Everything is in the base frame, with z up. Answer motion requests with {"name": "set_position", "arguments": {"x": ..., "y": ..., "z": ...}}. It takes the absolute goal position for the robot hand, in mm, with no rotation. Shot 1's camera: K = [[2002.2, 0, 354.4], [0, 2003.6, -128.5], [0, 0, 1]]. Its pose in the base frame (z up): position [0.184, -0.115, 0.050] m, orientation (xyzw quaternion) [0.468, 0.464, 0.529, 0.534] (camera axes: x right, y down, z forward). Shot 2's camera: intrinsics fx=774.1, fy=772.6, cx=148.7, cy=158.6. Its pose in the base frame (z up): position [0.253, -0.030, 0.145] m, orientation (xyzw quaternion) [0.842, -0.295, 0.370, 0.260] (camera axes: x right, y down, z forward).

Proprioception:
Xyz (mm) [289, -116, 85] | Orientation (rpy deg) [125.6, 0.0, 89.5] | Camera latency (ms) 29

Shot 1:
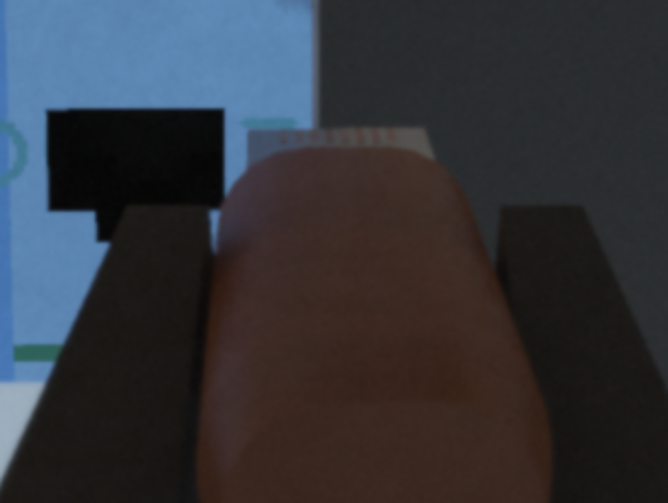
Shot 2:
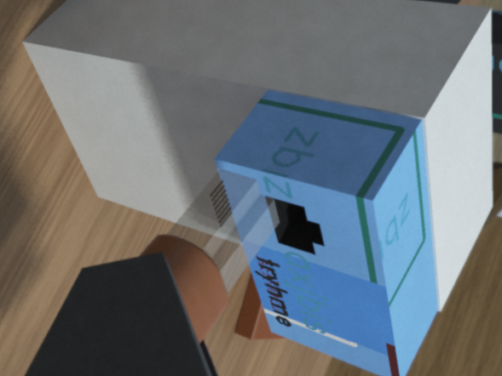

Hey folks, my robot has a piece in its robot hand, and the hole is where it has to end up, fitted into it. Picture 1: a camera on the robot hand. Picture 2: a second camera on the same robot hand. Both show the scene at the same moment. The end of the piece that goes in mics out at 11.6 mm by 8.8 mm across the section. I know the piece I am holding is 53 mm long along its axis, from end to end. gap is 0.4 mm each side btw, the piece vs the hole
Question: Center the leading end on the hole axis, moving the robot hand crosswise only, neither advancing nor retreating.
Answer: {"name": "set_position", "arguments": {"x": 289, "y": -130, "z": 86}}
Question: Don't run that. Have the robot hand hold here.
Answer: {"name": "set_position", "arguments": {"x": 289, "y": -116, "z": 85}}
